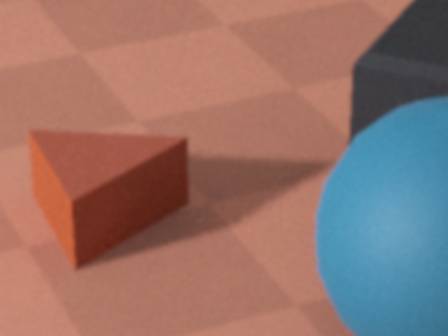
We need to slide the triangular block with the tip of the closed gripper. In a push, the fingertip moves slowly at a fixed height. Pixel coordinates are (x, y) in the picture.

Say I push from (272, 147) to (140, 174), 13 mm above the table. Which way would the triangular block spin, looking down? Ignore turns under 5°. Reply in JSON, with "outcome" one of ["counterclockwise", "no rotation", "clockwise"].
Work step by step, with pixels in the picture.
In the picture, it goes mostly left.
The center of mass is at (97, 189). Projected to the push's height, it's at (97, 181).
The push's line passes through the center of mass.
Pushing left, through the center of mass, slides it with almost no turn.
Answer: {"outcome": "no rotation"}
